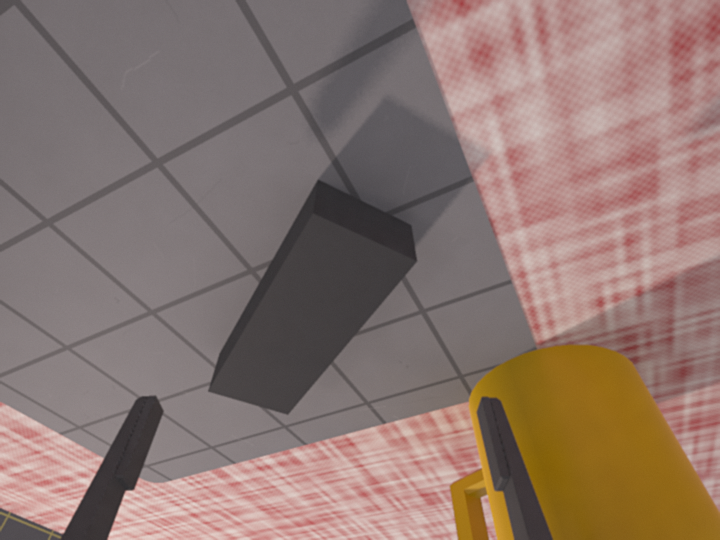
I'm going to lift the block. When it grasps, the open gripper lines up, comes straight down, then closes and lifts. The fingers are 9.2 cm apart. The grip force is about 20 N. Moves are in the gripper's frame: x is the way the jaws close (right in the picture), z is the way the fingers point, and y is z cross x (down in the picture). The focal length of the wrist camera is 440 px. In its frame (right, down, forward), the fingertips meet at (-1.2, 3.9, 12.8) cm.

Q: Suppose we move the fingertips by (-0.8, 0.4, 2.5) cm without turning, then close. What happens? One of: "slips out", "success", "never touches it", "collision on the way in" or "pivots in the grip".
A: never touches it

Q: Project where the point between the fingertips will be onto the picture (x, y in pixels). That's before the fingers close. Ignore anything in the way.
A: (301, 345)

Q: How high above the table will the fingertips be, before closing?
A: 2.3 cm

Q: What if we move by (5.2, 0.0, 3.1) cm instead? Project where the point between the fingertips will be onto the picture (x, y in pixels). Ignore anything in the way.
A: (478, 325)

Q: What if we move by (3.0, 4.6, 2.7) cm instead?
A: (402, 410)
